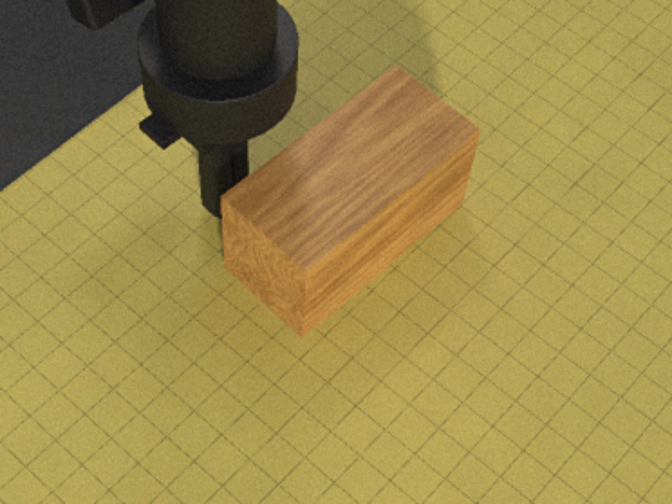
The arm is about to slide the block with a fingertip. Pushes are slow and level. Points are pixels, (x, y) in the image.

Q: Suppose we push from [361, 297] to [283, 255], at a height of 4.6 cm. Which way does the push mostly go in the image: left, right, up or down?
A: left

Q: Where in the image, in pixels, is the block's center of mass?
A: [349, 200]

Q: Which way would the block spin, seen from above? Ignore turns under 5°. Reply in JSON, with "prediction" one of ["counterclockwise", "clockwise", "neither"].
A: {"prediction": "clockwise"}
